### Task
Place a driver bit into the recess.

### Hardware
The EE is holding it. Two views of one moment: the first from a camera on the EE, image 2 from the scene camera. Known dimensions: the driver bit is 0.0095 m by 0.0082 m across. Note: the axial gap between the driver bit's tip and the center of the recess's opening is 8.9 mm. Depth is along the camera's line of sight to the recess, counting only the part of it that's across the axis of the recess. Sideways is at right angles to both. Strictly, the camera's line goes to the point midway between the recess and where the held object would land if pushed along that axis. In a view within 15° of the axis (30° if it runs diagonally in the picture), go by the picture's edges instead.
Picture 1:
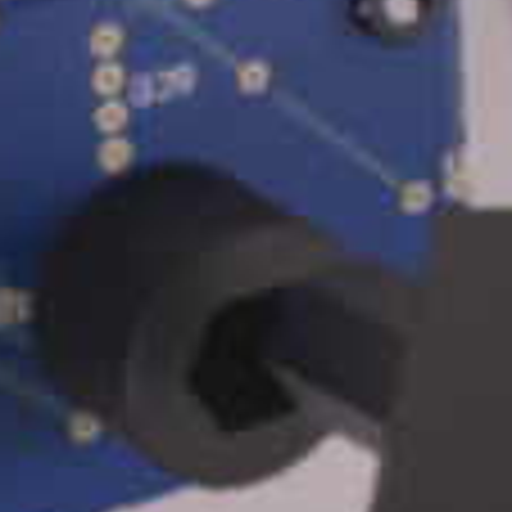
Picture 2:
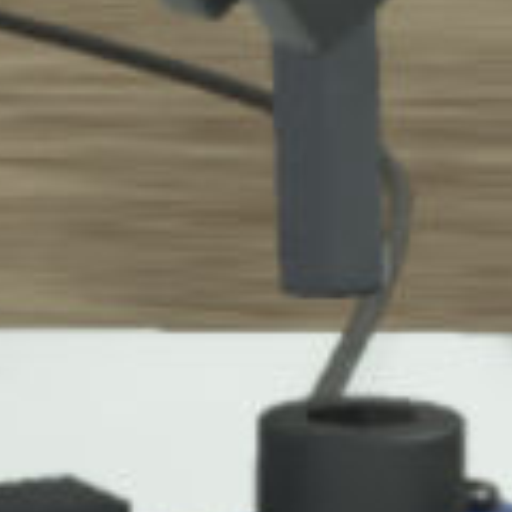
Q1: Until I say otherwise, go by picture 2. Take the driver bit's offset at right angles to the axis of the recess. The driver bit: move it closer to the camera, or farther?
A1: Closer
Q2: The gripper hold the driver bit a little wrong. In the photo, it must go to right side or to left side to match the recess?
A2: Right side
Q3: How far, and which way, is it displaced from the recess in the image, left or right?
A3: 2 mm left
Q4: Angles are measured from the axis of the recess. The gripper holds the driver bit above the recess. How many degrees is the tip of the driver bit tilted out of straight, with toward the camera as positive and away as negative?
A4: +3°
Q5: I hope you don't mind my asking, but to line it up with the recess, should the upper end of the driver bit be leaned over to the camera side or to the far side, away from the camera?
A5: Camera side
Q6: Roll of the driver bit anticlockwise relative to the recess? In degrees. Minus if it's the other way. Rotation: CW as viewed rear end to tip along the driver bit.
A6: -1
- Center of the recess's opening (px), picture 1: (257, 358)
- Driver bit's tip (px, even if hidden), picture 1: (336, 333)
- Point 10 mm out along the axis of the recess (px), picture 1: (349, 421)
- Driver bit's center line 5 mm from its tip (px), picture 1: (383, 359)
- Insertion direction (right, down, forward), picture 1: [-0.62, -0.21, 0.76]
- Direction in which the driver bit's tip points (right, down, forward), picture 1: [-0.60, -0.14, 0.78]
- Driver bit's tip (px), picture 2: (333, 292)
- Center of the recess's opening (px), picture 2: (361, 415)
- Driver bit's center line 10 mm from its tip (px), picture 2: (329, 165)
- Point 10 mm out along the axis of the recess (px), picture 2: (363, 289)
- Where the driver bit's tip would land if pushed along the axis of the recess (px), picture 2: (331, 403)
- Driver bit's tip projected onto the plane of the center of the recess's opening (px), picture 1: (253, 280)
